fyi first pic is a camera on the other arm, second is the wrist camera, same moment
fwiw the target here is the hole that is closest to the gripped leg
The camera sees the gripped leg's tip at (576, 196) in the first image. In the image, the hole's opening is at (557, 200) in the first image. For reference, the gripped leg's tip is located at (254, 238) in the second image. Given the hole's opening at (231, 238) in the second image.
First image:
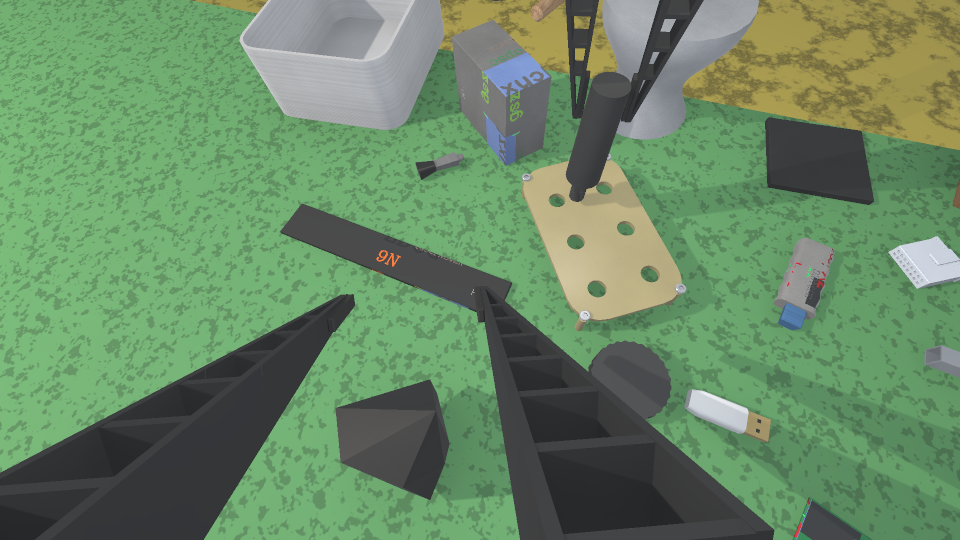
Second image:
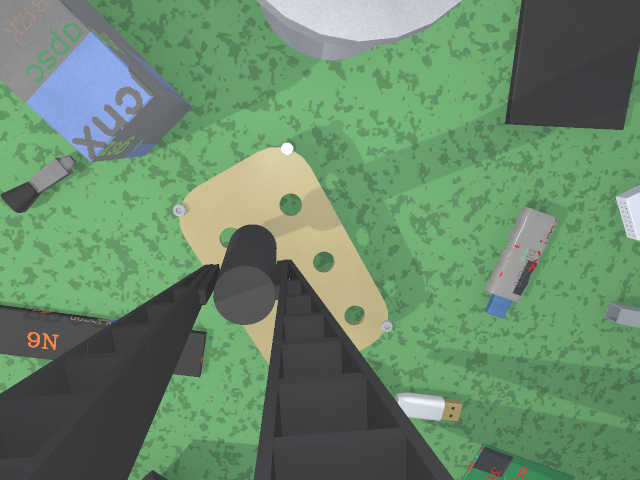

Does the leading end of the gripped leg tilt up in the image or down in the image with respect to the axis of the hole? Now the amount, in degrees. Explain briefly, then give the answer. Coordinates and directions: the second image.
Leading end at (254, 238)
50 mm back along its center line: (249, 265)
If it were straight, that would be at (245, 268)
The difference has a component of 2.6 px up in the image
At about 2.58 px/mm, that's 2.6 / 2.58 = 1.0 mm
Its tail end leans asin(1.0 / 50) = 1° that way, so its leading end points down in the image
Final answer: 1° down
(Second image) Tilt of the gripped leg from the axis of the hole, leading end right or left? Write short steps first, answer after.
Leading end at (254, 238)
50 mm back along its center line: (249, 265)
If it were straight, that would be at (245, 268)
The difference has a component of 4.3 px right
At about 2.72 px/mm, that's 4.3 / 2.72 = 1.6 mm
Its tail end leans asin(1.6 / 50) = 2° that way, so its leading end points left
Final answer: left
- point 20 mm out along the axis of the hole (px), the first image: (560, 181)
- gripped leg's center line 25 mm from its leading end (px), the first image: (584, 170)
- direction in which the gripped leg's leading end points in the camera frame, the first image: [0.02, 0.46, 0.89]
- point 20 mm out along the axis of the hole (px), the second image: (225, 248)
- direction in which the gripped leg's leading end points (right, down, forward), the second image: [-0.12, -0.21, 0.97]
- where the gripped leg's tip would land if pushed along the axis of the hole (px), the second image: (255, 235)
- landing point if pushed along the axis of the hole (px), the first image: (574, 201)
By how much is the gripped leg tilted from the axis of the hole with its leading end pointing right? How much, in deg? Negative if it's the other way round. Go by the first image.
-2
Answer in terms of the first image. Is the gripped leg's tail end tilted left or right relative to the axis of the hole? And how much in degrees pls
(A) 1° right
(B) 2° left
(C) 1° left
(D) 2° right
D
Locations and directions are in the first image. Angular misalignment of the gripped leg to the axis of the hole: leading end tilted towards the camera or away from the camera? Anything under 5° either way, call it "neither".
neither
